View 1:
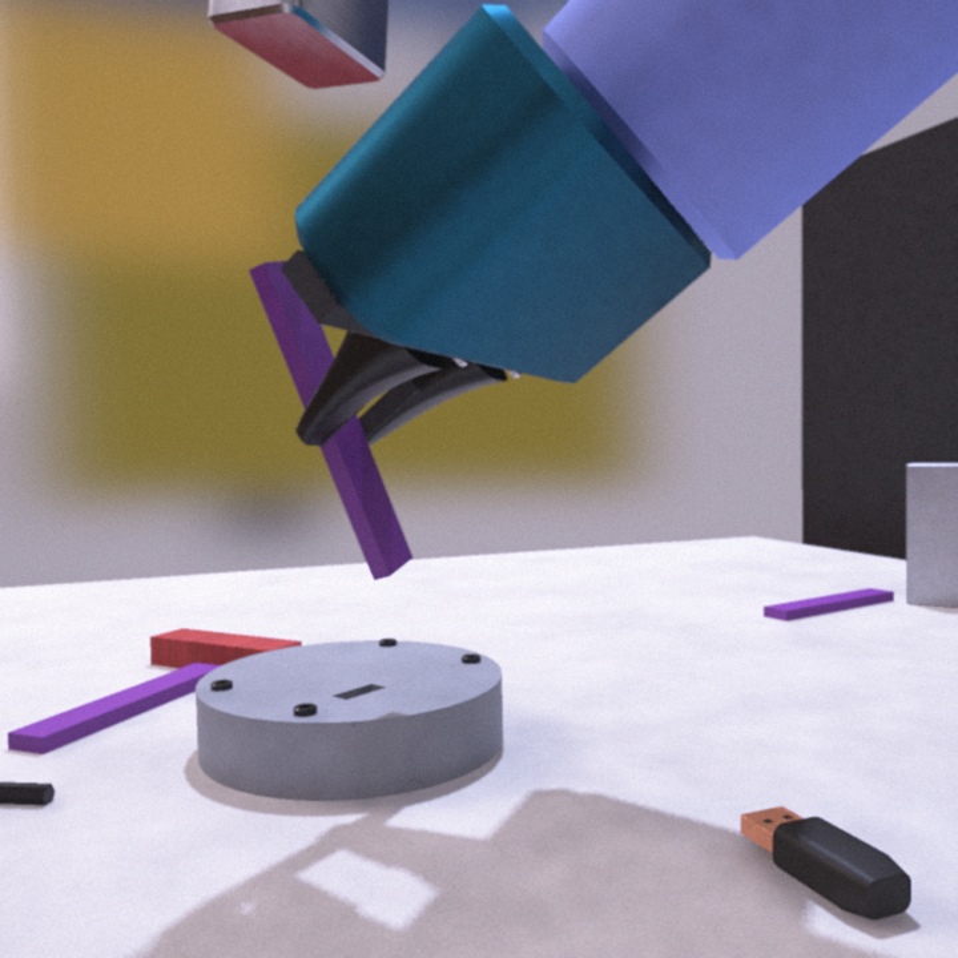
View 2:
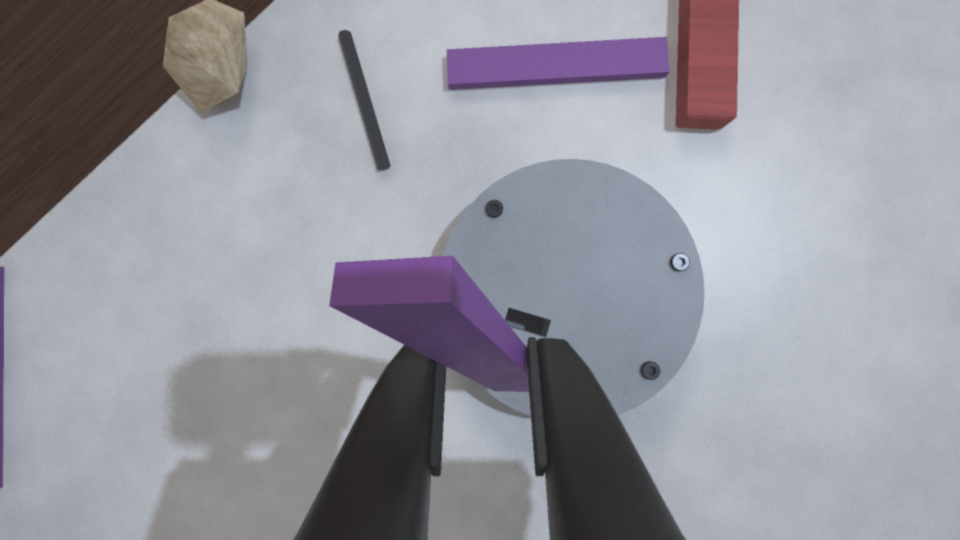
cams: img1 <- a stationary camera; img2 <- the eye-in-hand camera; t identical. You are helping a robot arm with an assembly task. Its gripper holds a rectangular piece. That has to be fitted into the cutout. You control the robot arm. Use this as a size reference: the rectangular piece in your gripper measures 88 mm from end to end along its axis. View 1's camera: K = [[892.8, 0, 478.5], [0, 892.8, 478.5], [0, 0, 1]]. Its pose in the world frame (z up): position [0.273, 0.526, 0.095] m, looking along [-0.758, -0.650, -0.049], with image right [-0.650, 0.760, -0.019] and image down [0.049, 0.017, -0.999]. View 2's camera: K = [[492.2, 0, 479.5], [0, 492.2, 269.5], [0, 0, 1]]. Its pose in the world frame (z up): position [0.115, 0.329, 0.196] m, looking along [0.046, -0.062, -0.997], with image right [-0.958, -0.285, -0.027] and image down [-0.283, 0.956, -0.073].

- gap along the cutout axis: 37.2 mm
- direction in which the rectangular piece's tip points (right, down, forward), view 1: [0.35, 0.93, 0.13]
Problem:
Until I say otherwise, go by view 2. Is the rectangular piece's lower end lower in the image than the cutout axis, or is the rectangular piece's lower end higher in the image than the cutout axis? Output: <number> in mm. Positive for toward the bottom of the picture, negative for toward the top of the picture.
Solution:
15.1
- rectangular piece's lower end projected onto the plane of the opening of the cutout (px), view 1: (397, 701)
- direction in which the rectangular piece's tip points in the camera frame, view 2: [0.24, 0.34, 0.91]
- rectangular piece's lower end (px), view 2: (520, 381)
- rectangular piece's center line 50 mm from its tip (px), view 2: (475, 346)
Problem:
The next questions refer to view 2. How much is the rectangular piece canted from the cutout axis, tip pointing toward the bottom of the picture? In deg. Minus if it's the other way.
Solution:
16
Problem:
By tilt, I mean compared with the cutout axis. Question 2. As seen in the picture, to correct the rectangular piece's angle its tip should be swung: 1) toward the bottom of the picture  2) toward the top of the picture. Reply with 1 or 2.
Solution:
2
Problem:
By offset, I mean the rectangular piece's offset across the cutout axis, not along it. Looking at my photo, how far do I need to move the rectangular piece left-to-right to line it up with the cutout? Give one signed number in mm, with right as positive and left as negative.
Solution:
+4.5 mm
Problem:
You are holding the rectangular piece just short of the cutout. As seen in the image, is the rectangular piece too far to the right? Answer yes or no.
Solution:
No
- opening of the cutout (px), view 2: (527, 322)
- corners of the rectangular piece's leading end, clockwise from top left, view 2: (495, 372), (546, 372), (547, 392), (494, 391)
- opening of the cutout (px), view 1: (359, 691)
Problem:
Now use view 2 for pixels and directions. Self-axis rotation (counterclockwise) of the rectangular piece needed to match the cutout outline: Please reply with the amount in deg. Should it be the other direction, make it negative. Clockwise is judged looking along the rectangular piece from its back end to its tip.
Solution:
-17
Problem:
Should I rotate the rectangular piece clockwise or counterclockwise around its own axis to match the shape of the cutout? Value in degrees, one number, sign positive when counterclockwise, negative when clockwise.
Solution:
-17
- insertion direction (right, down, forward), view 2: [0.03, 0.07, 1.00]
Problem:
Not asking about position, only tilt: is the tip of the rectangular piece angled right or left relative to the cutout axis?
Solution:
right
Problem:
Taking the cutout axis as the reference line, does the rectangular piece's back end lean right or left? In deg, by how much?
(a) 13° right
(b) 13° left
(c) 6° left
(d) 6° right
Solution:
b
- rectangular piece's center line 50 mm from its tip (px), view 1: (326, 400)
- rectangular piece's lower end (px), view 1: (394, 569)
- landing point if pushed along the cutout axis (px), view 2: (514, 365)
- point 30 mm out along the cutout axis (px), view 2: (534, 325)
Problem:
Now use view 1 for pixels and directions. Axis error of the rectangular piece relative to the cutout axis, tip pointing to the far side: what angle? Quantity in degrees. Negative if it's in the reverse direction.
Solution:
3
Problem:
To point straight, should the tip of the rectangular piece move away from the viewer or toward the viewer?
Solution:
toward
